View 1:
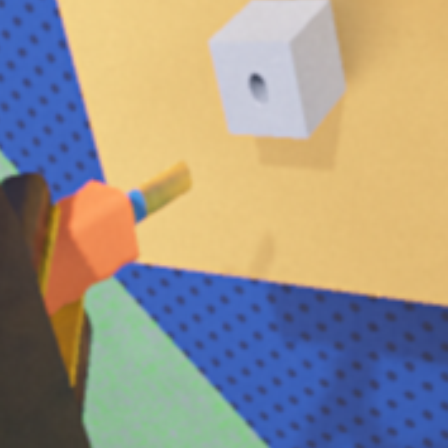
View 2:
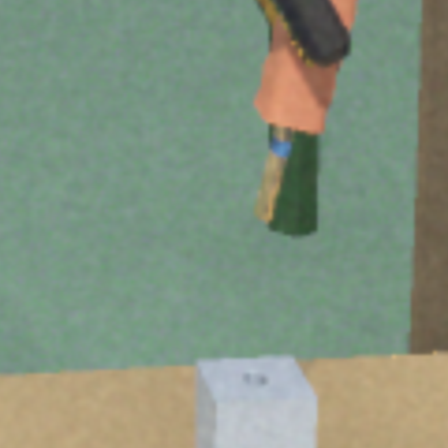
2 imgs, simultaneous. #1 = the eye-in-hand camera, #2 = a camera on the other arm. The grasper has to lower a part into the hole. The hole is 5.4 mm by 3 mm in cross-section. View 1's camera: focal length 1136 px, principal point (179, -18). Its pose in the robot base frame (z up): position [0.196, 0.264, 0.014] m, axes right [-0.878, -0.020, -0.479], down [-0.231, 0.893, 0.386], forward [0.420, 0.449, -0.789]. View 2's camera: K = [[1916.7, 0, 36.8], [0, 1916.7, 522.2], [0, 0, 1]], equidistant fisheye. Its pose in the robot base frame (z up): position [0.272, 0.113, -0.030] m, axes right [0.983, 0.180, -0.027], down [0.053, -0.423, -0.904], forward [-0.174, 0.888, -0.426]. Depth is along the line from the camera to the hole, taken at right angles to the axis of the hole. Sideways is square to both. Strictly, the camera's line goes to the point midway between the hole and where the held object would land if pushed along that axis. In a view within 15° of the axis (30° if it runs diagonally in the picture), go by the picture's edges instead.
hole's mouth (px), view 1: (258, 89)
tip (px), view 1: (185, 175)
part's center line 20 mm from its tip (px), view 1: (79, 242)
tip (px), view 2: (261, 215)
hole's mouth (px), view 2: (255, 378)
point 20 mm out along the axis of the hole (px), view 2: (257, 237)
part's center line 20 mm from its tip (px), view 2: (300, 73)
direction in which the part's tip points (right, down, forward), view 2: [-0.21, 0.86, 0.47]
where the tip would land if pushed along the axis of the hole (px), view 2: (259, 373)
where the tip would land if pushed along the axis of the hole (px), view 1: (254, 99)
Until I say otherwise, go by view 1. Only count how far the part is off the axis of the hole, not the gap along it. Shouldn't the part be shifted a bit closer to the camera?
Yes
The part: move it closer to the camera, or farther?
Closer
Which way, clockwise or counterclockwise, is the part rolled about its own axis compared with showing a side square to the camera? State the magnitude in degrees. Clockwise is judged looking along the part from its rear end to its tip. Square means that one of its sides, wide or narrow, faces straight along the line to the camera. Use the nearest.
clockwise, 32°
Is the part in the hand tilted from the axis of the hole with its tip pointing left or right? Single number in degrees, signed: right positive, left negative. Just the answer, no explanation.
12
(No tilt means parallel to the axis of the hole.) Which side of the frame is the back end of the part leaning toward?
Left
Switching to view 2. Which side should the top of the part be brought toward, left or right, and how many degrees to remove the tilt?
Left, 14°
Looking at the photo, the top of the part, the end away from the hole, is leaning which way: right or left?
right
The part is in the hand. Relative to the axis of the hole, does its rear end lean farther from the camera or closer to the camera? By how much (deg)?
closer, 2°
